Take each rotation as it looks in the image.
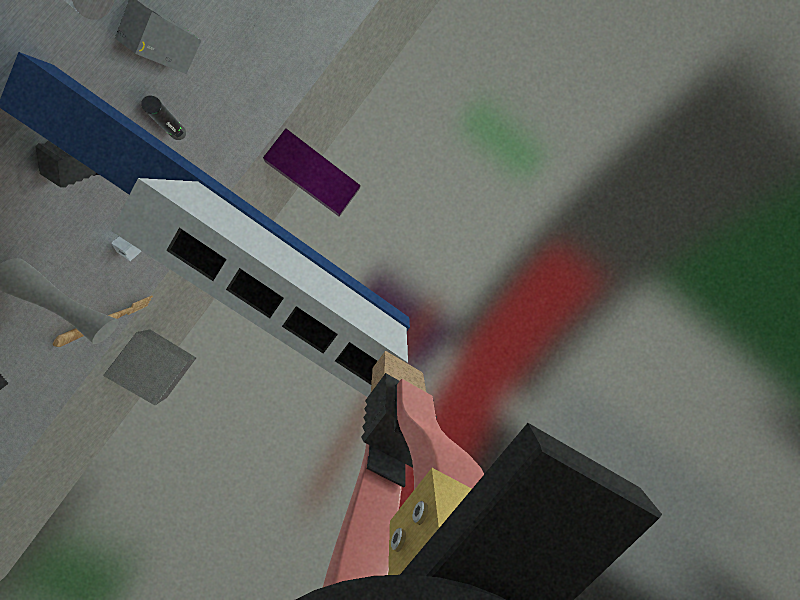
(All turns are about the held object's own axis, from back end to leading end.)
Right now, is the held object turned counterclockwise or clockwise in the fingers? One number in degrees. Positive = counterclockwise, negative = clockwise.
-2
